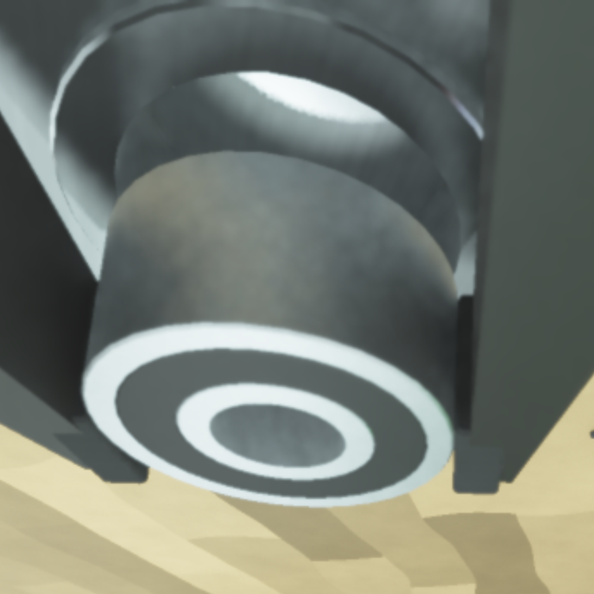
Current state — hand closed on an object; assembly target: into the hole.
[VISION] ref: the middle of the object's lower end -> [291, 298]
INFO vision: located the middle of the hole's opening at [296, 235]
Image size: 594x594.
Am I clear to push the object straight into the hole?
Yes. It's lined up and straight, so guide it straight in.
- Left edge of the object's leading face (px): [109, 260]
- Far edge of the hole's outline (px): [288, 334]
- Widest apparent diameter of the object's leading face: 359 px
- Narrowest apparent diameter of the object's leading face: 224 px
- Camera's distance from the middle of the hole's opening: 10.6 cm
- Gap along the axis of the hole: 9.2 mm
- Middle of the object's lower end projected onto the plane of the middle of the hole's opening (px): [296, 235]
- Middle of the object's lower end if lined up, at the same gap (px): [291, 297]
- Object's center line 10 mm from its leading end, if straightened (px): [284, 369]
